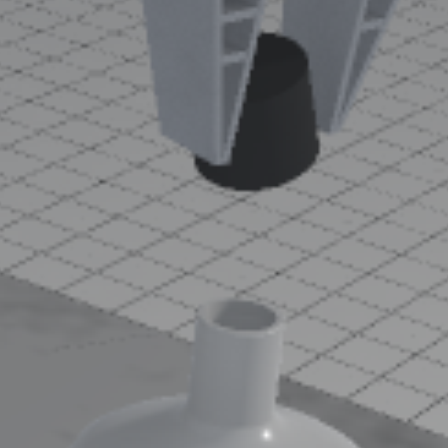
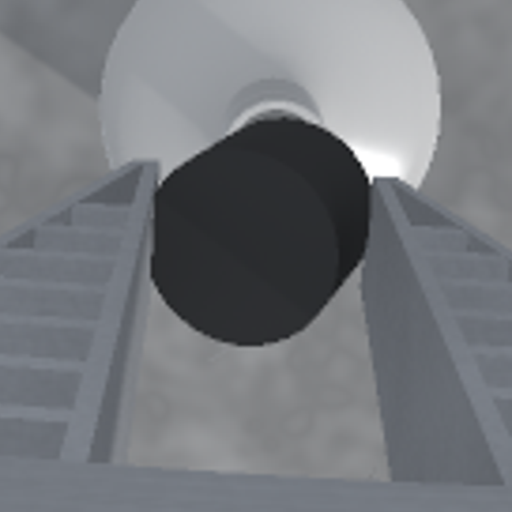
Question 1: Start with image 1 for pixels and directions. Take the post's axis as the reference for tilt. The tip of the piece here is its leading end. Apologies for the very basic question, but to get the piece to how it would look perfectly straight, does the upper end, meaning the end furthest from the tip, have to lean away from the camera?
Yes

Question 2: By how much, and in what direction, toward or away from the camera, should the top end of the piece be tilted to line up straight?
15° away from the camera

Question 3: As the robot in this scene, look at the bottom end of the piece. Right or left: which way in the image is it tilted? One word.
right

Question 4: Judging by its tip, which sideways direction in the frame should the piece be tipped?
Left
